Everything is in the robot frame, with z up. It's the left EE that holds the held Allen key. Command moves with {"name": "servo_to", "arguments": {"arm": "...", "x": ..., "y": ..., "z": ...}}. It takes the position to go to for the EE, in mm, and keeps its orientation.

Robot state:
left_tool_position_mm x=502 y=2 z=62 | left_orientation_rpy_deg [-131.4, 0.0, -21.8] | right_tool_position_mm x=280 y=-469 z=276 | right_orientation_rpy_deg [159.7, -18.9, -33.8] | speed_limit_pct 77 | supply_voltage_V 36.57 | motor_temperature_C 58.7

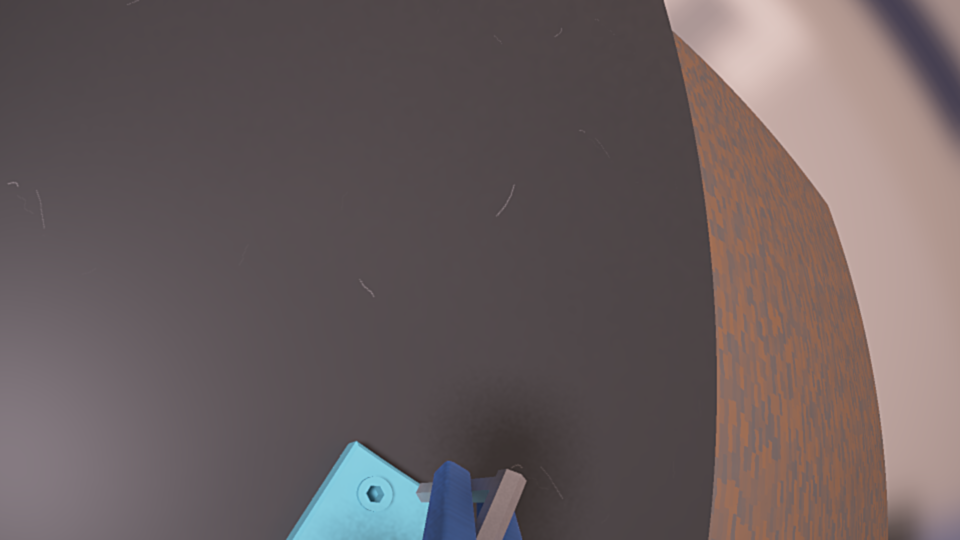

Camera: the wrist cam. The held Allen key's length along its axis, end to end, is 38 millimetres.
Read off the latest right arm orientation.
[159.7, -18.9, -33.8]
